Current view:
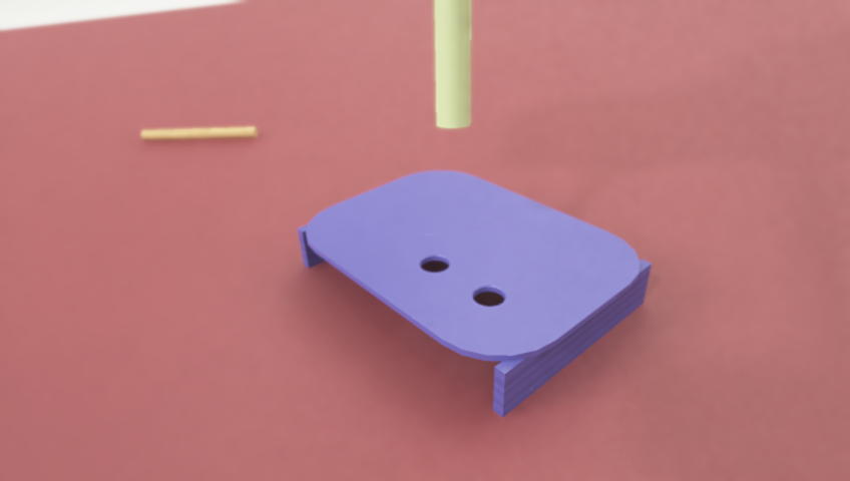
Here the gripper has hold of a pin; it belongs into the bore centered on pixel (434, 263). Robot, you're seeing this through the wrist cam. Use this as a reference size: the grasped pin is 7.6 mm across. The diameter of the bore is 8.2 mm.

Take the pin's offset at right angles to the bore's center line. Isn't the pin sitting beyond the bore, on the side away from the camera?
No

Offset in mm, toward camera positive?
7.9 mm

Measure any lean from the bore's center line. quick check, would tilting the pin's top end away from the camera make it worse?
yes

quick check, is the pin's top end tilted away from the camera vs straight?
yes

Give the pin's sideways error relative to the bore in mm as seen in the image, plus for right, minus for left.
+5.4 mm

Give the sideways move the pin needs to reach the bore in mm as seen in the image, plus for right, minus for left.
-5.4 mm

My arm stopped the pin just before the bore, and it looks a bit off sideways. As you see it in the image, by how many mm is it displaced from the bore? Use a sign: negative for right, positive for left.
-5.4 mm
